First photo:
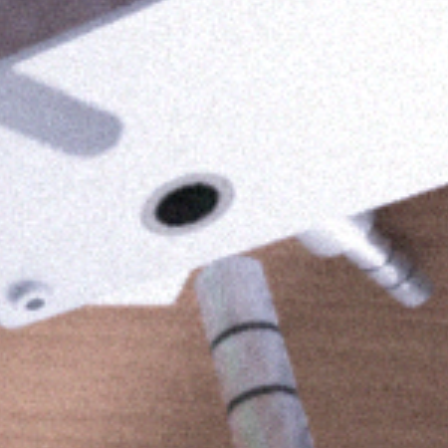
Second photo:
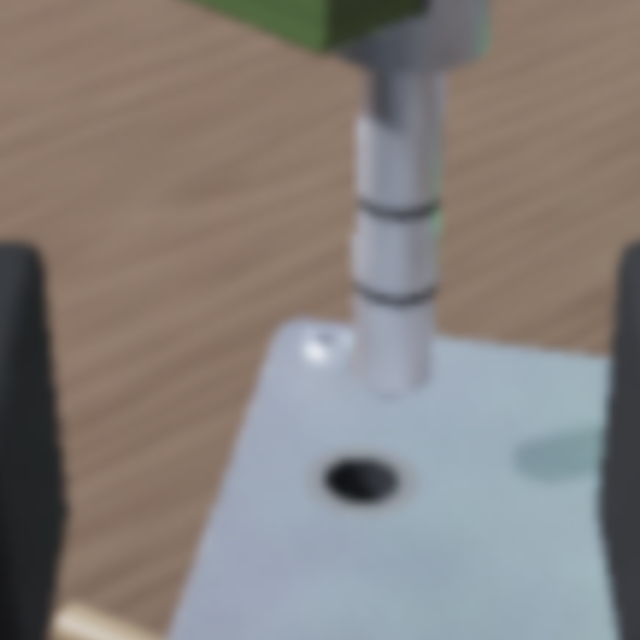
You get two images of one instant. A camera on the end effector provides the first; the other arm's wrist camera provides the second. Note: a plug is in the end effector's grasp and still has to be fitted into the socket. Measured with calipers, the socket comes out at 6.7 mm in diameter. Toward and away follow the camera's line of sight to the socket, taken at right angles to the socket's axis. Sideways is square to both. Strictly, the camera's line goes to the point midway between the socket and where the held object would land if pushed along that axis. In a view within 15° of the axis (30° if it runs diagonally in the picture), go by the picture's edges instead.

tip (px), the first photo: (225,269)
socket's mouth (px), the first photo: (187,205)
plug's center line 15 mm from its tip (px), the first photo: (258,390)
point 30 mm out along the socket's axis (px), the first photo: (255,430)
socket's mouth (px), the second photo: (361,480)
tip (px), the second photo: (392,382)
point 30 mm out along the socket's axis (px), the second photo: (380,171)
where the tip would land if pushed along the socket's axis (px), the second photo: (383,496)
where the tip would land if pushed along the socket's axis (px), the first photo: (199,186)
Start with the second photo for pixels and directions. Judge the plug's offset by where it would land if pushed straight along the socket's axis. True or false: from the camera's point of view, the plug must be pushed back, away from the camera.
True
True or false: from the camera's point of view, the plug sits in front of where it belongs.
True
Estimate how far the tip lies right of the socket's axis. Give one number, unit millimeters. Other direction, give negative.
2.0
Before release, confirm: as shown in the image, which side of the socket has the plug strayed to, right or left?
Right
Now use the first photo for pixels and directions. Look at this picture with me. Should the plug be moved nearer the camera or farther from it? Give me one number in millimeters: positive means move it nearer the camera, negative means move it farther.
-2.2 mm
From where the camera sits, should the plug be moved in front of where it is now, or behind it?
behind
